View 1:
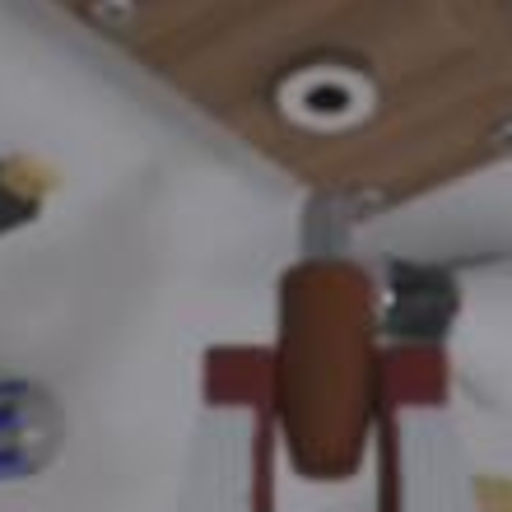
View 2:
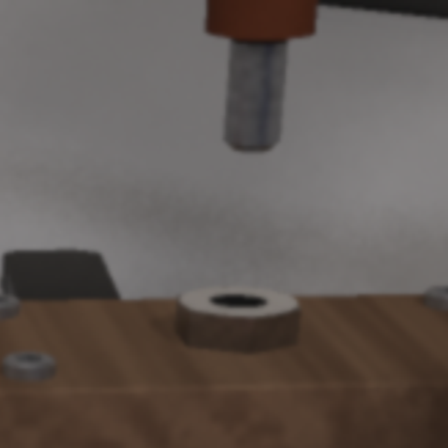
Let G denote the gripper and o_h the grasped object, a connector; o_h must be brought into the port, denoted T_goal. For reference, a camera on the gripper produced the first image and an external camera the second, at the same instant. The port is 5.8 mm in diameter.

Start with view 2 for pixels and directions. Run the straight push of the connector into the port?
Yes. It's lined up and straight, so push it straight in.
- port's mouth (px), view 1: (327, 99)
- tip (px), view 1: (325, 200)
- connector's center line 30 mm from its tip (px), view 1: (325, 450)
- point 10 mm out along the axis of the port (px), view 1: (327, 165)
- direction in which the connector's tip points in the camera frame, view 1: [0.00, -0.79, 0.62]
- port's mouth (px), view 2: (238, 301)
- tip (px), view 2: (251, 148)
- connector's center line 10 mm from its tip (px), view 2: (259, 42)
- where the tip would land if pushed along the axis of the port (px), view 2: (239, 301)
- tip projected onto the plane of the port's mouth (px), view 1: (325, 99)
